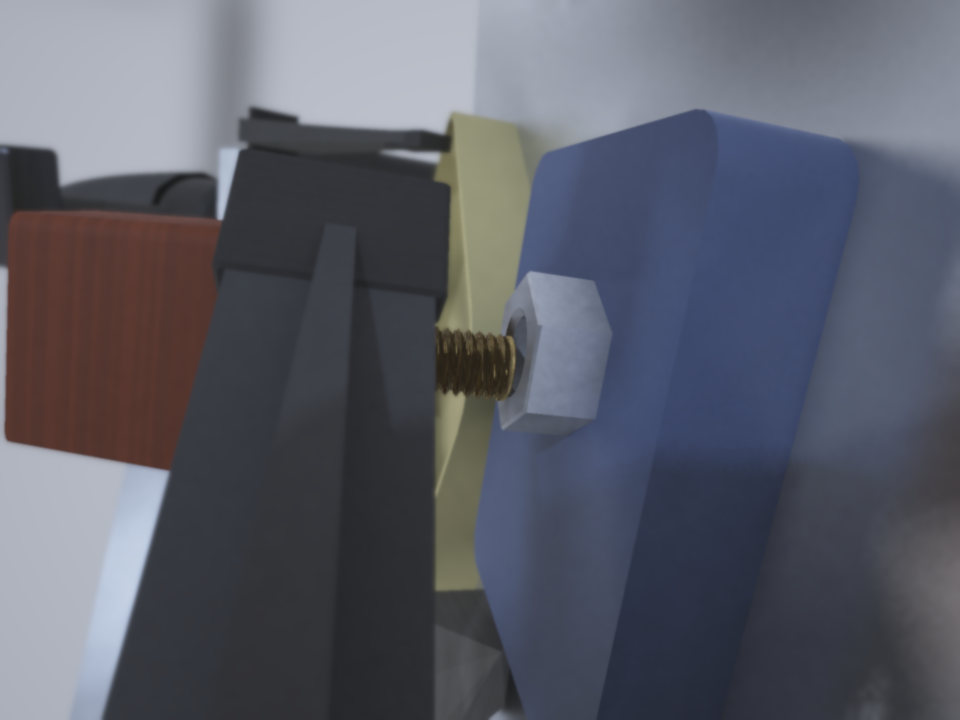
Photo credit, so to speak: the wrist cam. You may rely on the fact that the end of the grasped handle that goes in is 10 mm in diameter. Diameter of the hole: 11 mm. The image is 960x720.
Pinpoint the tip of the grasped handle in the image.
(507, 368)
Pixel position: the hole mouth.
(513, 352)
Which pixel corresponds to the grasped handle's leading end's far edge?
(499, 367)
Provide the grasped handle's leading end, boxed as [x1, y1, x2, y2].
[499, 336, 516, 400]
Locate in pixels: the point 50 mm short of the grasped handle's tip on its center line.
(140, 324)
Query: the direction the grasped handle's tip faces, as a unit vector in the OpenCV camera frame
[0.97, 0.12, 0.21]
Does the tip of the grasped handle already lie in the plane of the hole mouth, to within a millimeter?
yes
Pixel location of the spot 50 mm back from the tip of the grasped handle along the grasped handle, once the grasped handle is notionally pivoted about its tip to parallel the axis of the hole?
(139, 326)
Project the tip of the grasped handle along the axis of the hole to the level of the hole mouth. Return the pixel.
(508, 368)
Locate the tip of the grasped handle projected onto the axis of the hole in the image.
(512, 352)
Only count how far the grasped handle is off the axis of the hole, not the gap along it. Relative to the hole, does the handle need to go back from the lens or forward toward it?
Forward toward the lens, 1.6 mm.
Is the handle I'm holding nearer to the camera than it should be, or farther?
It's farther than it should be.
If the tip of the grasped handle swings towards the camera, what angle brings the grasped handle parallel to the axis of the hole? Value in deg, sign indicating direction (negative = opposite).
0.0
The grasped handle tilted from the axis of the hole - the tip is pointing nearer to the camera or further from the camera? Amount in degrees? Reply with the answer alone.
0.0 degrees
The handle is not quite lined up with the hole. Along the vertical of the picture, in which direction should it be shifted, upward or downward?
Upward
